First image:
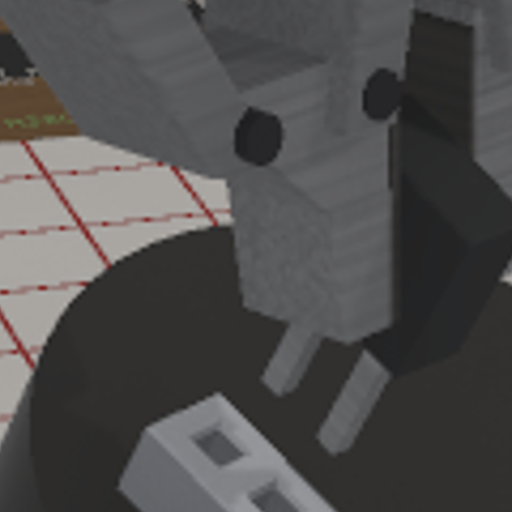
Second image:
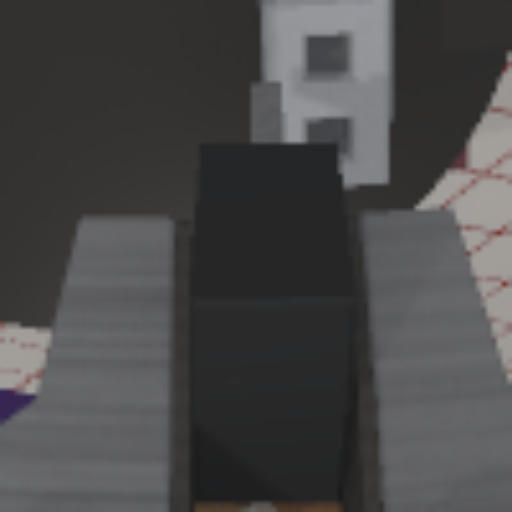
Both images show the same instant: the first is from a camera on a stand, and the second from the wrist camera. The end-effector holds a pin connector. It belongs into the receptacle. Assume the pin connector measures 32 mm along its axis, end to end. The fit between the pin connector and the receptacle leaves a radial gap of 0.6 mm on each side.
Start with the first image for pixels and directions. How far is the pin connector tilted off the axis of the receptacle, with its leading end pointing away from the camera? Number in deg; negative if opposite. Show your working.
Leading end at [305, 413]
30 mm back along its center line: [430, 184]
If it were straight, that would be at [422, 187]
The difference has a component of 6.8 px farther from the camera
At about 6.86 px/mm, that's 6.8 / 6.86 = 1.0 mm
Its rear end leans asin(1.0 / 30) = 2° that way, so its leading end points closer to the camera
=> -2
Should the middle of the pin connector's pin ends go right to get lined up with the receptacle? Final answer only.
no
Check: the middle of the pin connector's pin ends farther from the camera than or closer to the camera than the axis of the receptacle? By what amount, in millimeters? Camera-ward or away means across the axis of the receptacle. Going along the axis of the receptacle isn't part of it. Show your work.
The first image: leading end at [305, 413], receptacle at [249, 474]
The second image: leading end at [265, 139], receptacle at [329, 99]
Let g be the gap along the axis, d the offset away from the first image's camera, and s the offset to the right in the first image
s ≈ 2.1 mm
In the first image it looks 7.6 mm out along the axis: 0.74 g + 0.67 d = 7.6
In the second image it looks -5.6 mm across the axis (right is positive): -0.96 d - 0.27 s = -5.6
Solving: g = 5.5 mm, d = 5.2 mm
=> farther, 5.2 mm
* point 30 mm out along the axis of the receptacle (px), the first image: [362, 252]
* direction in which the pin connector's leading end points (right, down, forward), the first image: [-0.43, 0.55, 0.71]
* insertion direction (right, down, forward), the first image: [-0.41, 0.54, 0.74]
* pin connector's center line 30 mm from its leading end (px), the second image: [269, 387]
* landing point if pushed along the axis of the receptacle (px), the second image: [262, 107]
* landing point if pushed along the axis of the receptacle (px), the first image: [285, 452]
